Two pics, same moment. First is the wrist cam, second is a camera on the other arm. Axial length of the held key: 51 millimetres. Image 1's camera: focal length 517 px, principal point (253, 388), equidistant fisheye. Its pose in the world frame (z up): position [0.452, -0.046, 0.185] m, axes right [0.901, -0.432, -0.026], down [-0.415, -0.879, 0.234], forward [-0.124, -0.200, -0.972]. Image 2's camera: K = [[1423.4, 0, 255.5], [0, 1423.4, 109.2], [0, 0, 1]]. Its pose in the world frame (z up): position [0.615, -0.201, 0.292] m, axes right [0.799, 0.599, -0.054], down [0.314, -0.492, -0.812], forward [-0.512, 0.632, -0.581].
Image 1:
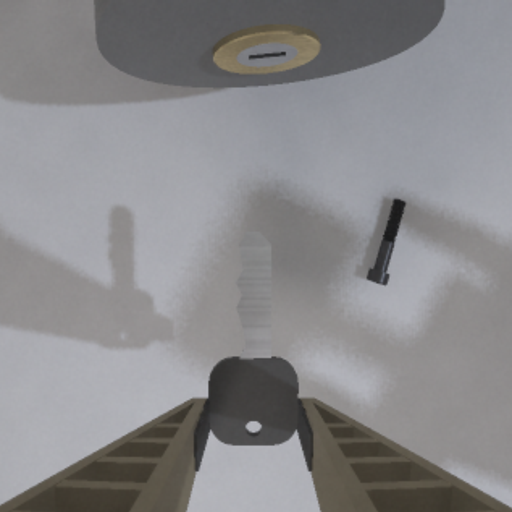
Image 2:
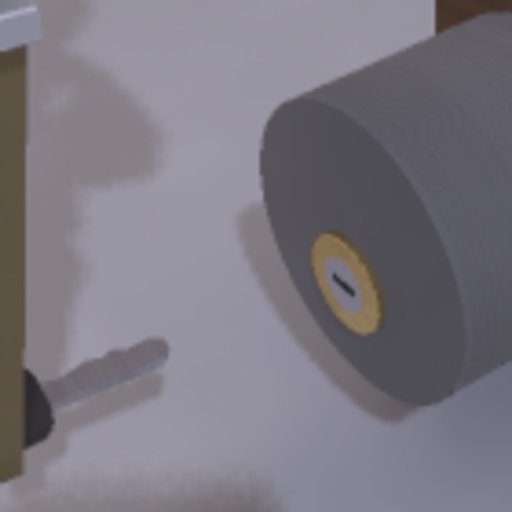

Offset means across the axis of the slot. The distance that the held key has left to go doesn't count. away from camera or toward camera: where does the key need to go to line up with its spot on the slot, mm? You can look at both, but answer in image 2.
toward camera, 5.8 mm

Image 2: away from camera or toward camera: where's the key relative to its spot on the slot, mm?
away from camera, 5.8 mm

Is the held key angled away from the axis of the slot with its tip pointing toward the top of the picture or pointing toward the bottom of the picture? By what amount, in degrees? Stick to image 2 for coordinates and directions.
5° down

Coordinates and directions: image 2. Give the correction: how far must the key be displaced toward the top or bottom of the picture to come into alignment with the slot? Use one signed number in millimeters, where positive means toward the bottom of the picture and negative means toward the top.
+6.4 mm

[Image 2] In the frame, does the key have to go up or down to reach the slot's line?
It has to go down in the frame.

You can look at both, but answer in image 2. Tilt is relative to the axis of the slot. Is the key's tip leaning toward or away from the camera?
It's leaning toward the camera.

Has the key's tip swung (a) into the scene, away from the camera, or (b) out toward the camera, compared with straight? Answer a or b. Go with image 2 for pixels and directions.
b
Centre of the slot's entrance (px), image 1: (267, 55)
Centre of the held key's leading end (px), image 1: (252, 231)
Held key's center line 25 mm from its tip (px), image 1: (253, 338)
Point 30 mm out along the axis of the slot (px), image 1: (283, 172)
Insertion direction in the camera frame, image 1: [-0.12, -0.97, -0.23]
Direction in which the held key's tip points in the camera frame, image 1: [-0.01, -0.97, -0.23]
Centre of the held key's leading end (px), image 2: (166, 345)
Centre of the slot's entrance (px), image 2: (343, 285)
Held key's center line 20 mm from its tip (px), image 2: (84, 378)
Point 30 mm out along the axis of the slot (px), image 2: (237, 341)
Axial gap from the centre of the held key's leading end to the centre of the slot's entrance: 43.2 mm
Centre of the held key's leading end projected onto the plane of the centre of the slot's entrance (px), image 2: (321, 265)
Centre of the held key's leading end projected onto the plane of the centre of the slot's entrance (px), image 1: (231, 59)

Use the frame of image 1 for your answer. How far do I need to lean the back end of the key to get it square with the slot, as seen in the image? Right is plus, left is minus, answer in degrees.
7°

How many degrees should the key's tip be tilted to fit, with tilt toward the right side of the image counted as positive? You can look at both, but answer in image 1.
-7°
